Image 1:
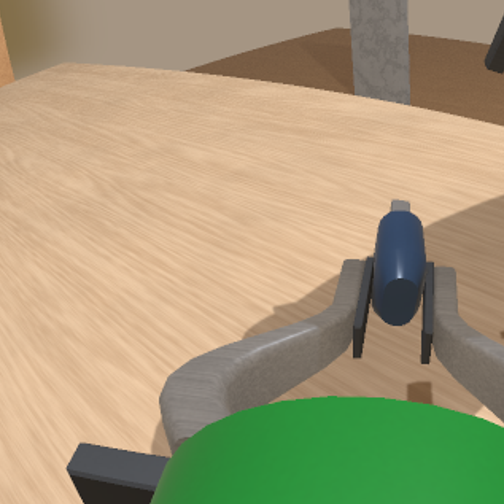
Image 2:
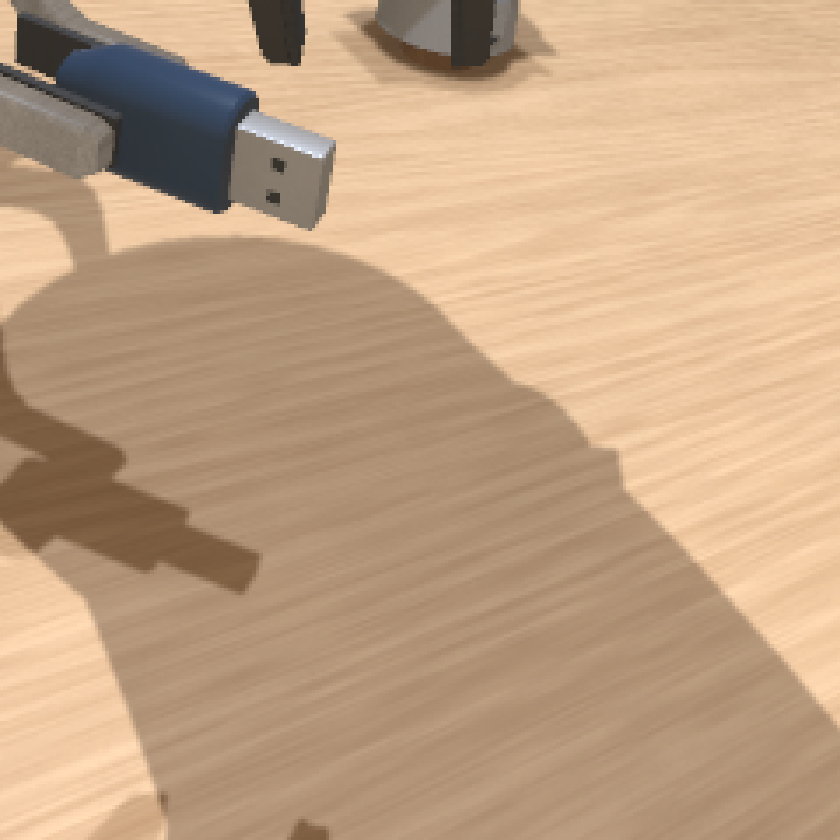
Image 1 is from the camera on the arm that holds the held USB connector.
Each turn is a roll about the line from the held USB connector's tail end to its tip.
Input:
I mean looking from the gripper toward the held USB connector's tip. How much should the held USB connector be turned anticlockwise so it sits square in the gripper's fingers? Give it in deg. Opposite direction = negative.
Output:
5.1

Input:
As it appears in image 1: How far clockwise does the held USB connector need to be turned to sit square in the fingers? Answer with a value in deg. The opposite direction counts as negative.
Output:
-5.1

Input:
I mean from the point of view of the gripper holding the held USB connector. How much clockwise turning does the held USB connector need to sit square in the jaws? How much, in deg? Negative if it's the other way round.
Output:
-5.1
